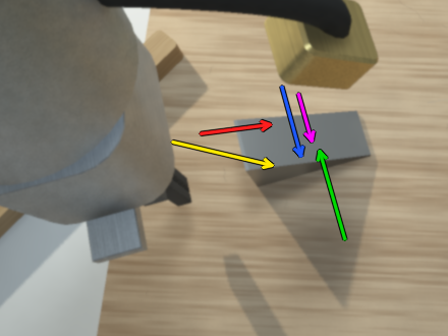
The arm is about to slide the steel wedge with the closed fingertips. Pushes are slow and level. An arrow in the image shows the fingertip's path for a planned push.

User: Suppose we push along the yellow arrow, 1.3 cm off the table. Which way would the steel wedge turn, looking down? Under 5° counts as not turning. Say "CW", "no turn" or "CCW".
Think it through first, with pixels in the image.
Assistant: The push goes from (172, 142) to (272, 165).
In the image, it goes mostly right.
The center of mass is at (290, 146).
The push's line passes below the center of mass.
Pushing right, below the center of mass, turns it counterclockwise.
Answer: CCW
